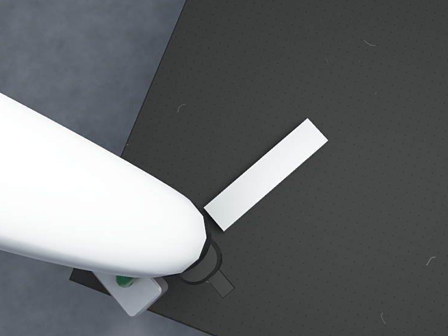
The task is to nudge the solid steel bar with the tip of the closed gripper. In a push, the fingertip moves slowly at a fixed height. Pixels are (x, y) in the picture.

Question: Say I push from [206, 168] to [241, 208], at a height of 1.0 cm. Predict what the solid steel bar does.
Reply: It slides, and turns counterclockwise by about 20° (seen from above).
